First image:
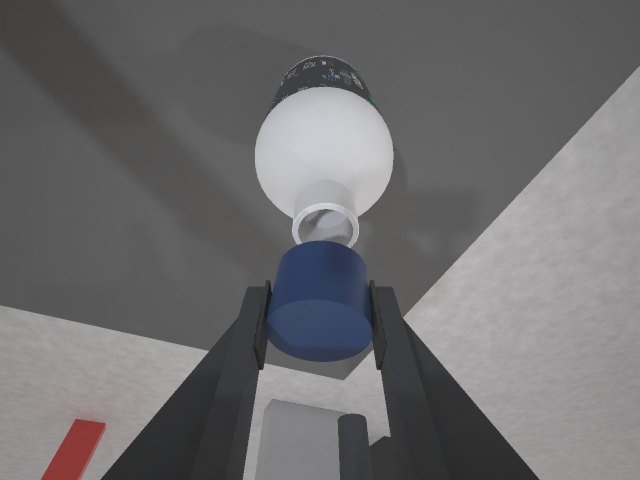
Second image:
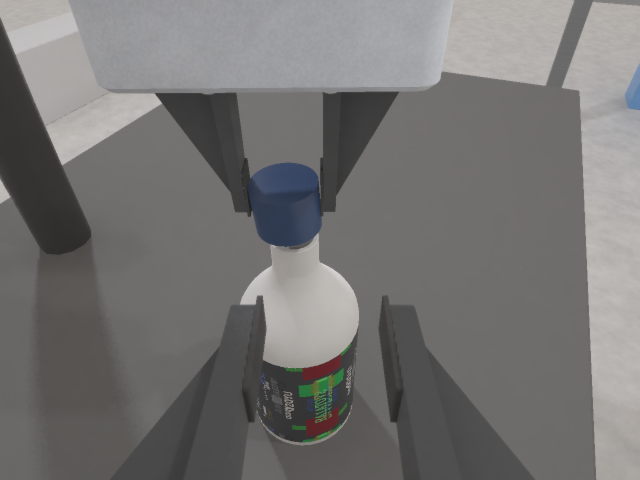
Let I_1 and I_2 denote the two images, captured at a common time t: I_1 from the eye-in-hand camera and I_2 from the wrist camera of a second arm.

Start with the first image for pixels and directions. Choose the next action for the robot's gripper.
Tilt the grasped cap's tail end 3 deg to the right, pivoting on its leading end. Move the grasped cap 1.2 mm to the right and 6.7 mm toward the viewer. Then push it straight on.
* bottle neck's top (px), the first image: (325, 232)
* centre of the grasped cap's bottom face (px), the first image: (322, 273)
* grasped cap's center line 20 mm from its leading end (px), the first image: (318, 330)
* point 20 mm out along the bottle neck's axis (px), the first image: (326, 276)
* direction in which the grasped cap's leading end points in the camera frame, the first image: [0.06, -0.64, 0.77]
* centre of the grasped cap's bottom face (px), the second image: (289, 224)
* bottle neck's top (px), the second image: (294, 235)
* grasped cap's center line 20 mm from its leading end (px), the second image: (283, 184)
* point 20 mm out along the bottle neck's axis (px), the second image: (291, 199)
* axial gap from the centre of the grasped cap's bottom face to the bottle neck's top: 12.1 mm
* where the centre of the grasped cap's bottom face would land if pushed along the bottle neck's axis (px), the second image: (290, 246)
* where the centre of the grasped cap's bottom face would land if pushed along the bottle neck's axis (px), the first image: (322, 248)
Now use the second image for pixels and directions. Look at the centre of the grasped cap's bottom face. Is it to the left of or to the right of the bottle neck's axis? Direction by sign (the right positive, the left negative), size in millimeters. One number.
-1.7
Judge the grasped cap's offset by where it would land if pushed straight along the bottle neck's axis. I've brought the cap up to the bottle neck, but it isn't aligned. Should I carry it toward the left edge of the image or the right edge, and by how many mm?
The right edge, 1.7 mm
